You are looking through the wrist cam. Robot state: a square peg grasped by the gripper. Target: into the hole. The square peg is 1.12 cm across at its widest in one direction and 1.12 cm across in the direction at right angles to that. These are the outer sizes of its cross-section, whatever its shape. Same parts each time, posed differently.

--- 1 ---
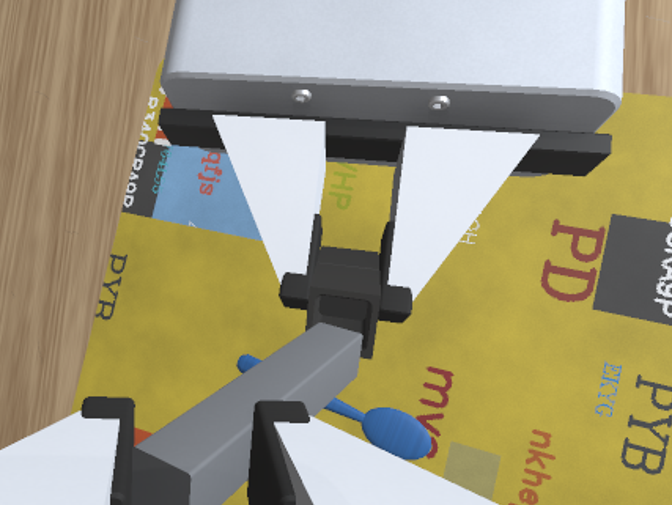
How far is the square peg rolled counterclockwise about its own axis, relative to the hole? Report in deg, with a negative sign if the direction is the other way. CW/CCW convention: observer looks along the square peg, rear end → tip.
0

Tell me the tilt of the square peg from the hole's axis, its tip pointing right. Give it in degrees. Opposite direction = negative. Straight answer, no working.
+20

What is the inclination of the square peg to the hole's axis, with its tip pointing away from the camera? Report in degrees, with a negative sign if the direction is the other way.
+1

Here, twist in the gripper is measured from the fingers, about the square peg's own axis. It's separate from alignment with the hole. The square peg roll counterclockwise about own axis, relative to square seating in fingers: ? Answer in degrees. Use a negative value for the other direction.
-1
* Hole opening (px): (341, 323)
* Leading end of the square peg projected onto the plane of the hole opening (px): (338, 340)

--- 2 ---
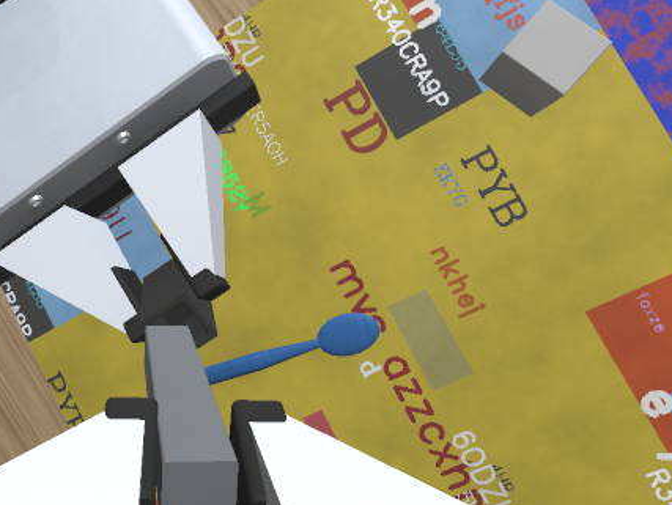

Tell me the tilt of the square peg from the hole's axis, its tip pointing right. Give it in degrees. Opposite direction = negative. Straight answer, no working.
-4

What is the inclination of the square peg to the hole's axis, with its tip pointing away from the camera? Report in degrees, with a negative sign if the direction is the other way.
+7

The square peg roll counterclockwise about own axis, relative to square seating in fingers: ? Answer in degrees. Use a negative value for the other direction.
0
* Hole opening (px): (178, 329)
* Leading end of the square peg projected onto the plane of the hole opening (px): (166, 313)

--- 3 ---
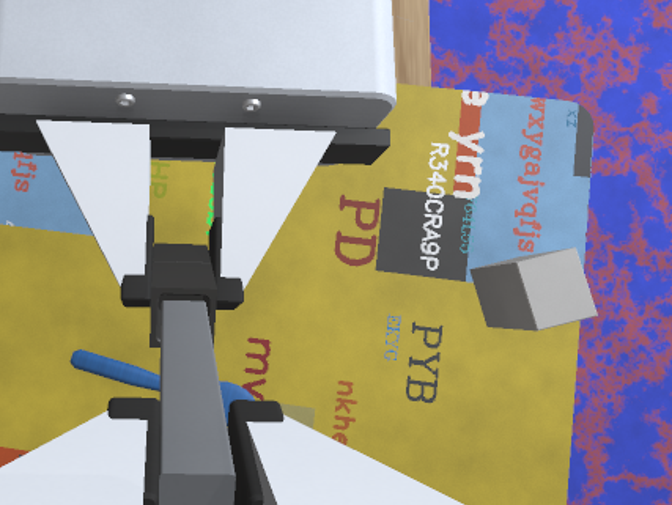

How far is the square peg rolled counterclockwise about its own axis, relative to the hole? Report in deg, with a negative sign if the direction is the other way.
0

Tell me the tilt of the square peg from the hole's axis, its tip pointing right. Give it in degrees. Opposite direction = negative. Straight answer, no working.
0

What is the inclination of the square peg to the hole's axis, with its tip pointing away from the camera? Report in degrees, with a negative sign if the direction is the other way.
0

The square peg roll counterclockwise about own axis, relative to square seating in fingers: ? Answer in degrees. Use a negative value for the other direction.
0
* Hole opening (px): (182, 318)
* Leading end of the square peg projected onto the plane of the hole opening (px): (182, 318)

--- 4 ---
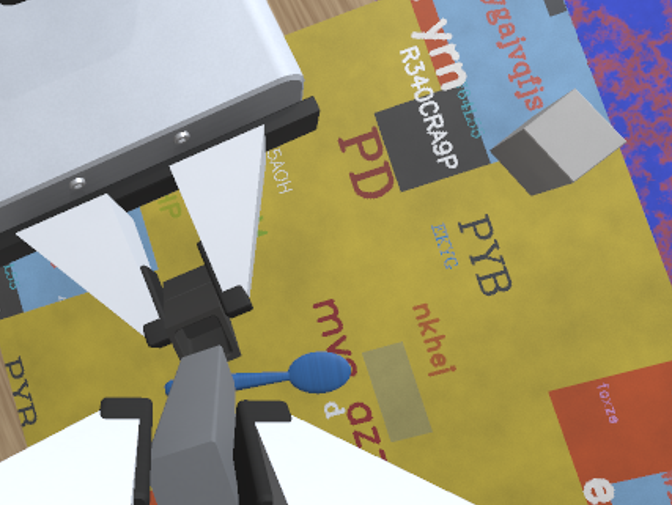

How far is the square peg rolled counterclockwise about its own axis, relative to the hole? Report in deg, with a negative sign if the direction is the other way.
-4

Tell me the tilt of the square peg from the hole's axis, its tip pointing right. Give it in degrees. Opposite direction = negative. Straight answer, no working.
+5

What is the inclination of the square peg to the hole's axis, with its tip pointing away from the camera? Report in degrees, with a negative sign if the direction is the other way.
+14

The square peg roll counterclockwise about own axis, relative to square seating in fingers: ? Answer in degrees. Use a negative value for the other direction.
+21
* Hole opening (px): (203, 342)
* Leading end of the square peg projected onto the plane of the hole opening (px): (202, 343)

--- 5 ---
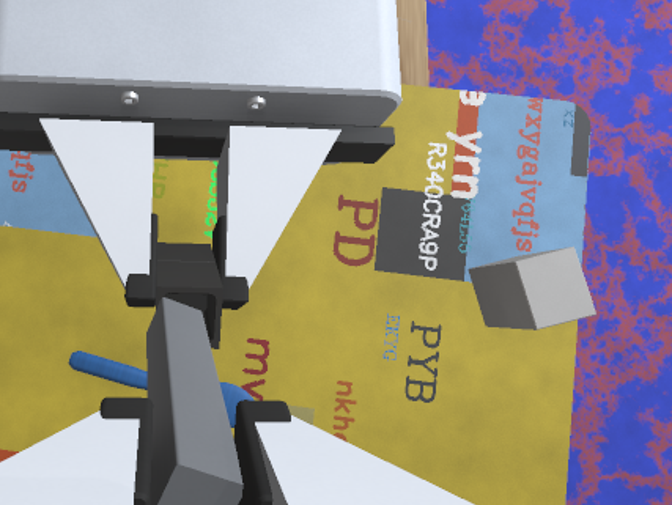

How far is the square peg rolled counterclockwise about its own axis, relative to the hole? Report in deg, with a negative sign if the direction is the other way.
-20

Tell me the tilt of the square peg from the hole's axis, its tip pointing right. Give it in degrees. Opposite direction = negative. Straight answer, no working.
-2

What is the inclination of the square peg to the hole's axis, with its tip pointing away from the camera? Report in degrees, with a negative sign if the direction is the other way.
0

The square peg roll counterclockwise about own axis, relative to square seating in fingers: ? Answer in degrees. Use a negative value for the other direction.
-20
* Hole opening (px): (188, 318)
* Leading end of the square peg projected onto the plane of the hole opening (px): (174, 322)

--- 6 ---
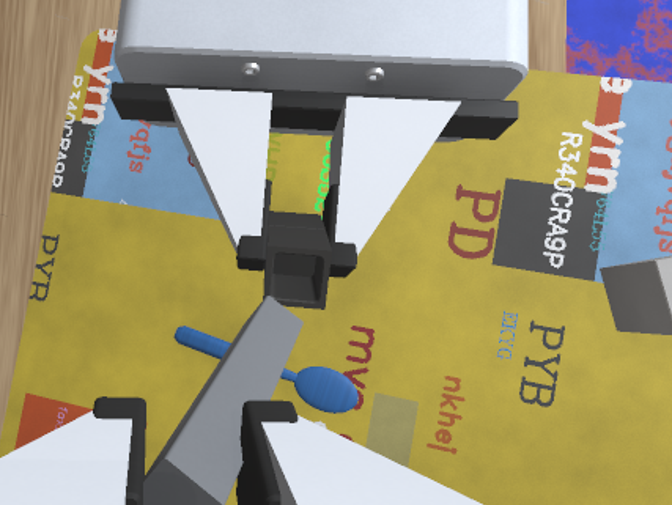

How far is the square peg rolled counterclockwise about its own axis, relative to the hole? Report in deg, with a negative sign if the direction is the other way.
-31

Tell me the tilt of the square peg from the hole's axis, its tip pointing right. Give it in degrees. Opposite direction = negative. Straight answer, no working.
+12

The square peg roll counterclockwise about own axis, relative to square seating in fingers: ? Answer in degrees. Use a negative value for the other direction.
-30
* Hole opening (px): (296, 278)
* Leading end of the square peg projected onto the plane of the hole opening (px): (272, 301)

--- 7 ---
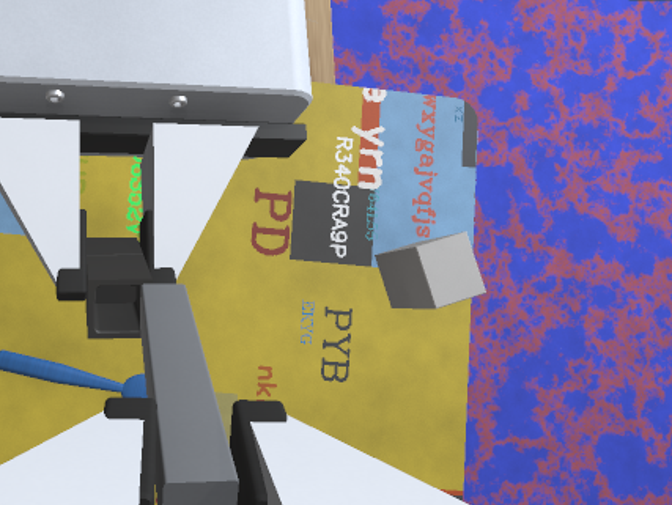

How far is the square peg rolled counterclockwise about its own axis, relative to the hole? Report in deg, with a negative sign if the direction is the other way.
+1

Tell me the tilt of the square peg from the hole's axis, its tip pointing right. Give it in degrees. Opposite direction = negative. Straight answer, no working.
+4

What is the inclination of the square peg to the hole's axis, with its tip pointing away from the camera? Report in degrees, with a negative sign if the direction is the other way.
-4

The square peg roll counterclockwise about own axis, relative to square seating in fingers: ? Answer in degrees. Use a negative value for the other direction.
-1
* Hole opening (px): (119, 309)
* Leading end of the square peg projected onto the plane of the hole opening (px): (157, 292)

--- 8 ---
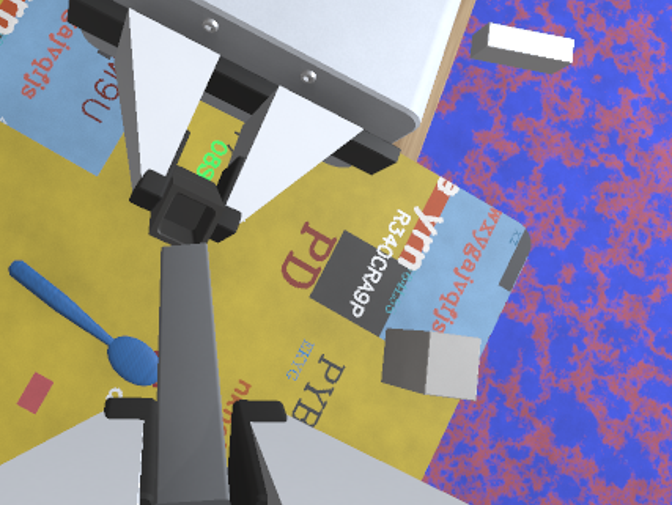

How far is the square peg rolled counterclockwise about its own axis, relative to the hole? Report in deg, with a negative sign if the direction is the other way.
+31

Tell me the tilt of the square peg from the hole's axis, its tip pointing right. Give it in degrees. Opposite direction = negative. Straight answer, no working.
+1

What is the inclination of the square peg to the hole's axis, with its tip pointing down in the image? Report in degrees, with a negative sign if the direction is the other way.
-17

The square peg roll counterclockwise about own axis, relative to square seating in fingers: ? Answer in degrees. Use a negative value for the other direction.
+8
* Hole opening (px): (186, 221)
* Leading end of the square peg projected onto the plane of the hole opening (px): (182, 231)
